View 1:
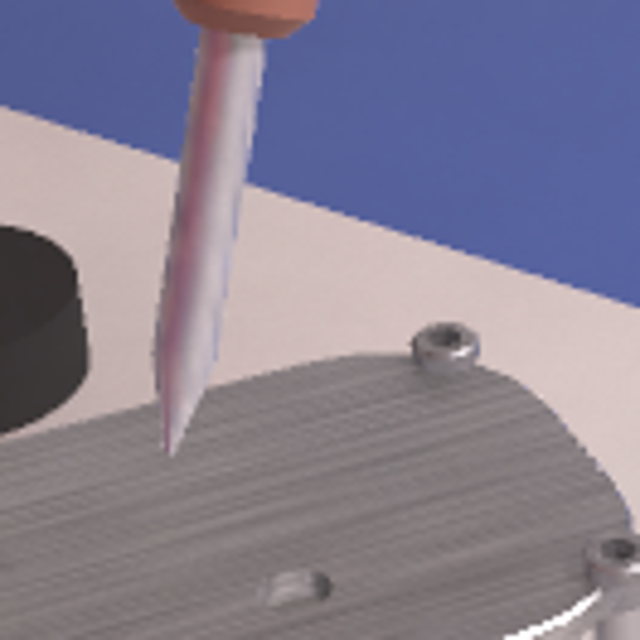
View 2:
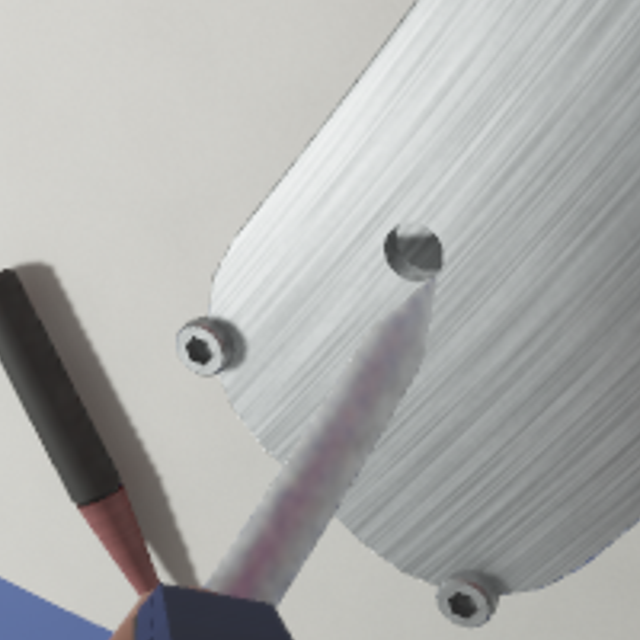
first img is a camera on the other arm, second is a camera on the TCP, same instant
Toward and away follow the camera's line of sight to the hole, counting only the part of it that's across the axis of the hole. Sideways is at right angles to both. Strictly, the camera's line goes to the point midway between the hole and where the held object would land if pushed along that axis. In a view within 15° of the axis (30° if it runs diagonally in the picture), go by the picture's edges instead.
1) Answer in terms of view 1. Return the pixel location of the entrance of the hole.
[295, 590]
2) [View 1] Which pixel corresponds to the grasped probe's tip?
[169, 452]
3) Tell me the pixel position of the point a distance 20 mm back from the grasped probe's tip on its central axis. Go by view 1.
[205, 220]
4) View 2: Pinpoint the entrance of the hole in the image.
[413, 252]
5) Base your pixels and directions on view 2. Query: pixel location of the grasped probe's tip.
[432, 280]
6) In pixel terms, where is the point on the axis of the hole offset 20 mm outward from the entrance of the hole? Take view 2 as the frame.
[320, 335]
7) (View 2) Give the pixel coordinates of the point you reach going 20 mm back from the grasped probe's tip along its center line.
[327, 459]
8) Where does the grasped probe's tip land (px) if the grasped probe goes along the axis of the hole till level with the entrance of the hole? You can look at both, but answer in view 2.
[492, 221]
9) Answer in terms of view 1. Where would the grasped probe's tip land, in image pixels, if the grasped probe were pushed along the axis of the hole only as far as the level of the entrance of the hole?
[189, 593]
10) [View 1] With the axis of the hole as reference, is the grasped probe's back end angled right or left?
Right
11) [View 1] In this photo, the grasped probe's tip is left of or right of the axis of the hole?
Left
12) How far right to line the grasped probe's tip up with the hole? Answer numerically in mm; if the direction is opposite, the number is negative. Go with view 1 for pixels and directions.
9
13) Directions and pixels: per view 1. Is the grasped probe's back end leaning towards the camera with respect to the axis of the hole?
No
